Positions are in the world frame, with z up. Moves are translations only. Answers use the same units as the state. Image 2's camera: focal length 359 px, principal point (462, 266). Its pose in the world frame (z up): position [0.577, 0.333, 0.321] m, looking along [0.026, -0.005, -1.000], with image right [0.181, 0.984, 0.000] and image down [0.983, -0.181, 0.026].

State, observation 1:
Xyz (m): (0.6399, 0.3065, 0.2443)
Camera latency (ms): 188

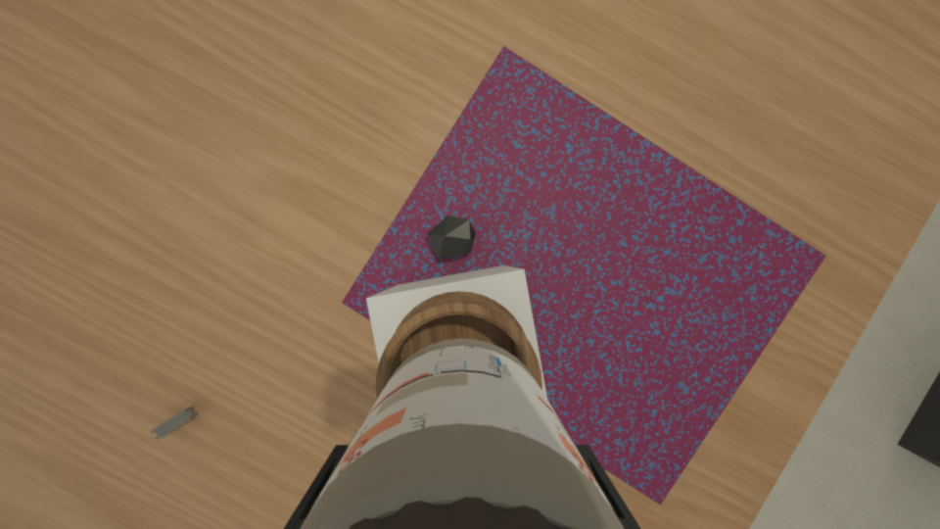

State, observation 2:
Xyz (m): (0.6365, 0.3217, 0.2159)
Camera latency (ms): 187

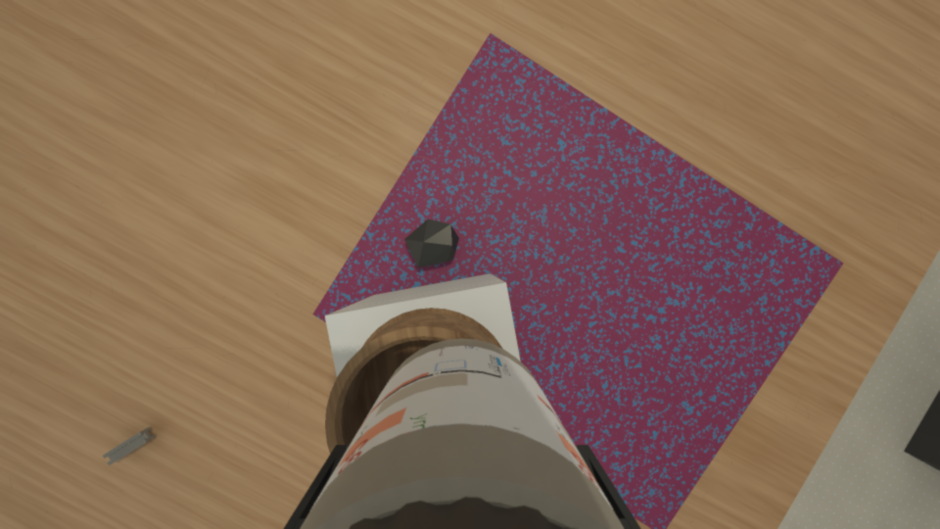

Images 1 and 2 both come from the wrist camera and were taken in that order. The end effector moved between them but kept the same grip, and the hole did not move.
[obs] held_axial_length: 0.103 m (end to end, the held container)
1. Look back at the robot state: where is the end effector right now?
(0.6365, 0.3217, 0.2159)
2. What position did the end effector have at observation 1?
(0.6399, 0.3065, 0.2443)
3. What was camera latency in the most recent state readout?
187 ms
